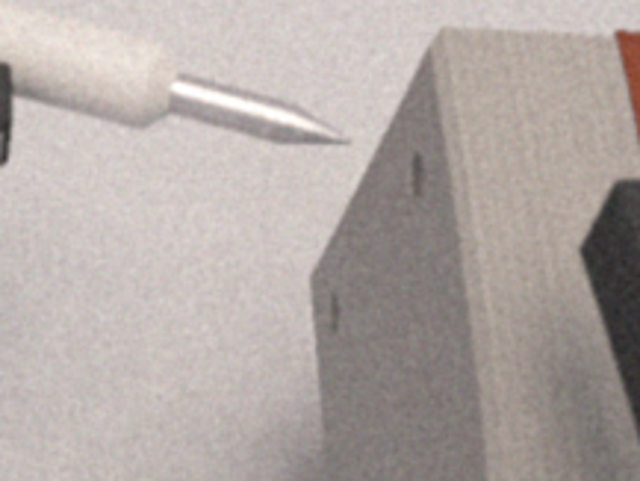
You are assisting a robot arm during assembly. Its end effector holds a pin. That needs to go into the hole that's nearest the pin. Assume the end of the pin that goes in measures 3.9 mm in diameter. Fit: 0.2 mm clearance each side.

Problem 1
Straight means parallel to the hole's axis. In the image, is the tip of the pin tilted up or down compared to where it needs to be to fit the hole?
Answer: down
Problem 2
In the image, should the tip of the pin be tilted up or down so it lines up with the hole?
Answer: up
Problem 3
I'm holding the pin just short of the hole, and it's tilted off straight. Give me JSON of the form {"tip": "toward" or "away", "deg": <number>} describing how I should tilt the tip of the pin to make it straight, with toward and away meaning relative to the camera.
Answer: {"tip": "away", "deg": 16}
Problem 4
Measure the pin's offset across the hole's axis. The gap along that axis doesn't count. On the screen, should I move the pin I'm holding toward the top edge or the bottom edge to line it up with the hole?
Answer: bottom
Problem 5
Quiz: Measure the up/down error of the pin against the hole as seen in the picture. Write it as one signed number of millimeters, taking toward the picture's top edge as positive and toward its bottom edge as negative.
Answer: +2.8 mm
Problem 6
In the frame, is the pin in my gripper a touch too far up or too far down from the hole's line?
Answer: up
